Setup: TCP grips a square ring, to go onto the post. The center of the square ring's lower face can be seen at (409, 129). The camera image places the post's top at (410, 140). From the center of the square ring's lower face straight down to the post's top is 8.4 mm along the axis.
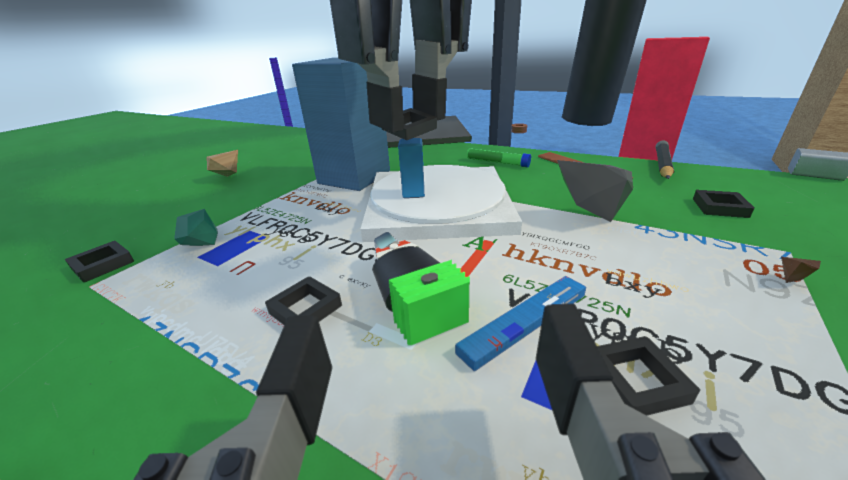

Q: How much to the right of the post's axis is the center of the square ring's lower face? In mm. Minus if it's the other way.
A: -0.2
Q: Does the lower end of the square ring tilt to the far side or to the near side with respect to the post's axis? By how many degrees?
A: 8 degrees to the far side
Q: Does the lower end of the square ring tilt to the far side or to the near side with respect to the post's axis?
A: Far side
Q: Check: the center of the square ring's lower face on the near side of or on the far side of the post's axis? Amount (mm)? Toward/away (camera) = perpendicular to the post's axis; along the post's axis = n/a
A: Can't tell exactly from this view: probably between 4.0 mm to the near side and 7.0 mm to the far side. A closer look or another angle would help.
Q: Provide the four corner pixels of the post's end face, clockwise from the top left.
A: (400, 138), (420, 137), (420, 143), (400, 144)
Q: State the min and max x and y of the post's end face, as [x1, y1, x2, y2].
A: [400, 137, 420, 144]
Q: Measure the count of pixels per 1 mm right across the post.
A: 1.5
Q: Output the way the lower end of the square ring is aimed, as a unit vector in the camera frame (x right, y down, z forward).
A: [0.04, 0.78, 0.63]
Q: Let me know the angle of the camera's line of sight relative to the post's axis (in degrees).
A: 75
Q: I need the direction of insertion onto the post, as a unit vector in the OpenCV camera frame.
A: [0.05, 0.86, 0.51]
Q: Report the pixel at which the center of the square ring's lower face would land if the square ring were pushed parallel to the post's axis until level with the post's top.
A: (410, 141)
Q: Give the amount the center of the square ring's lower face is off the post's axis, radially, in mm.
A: 2.1
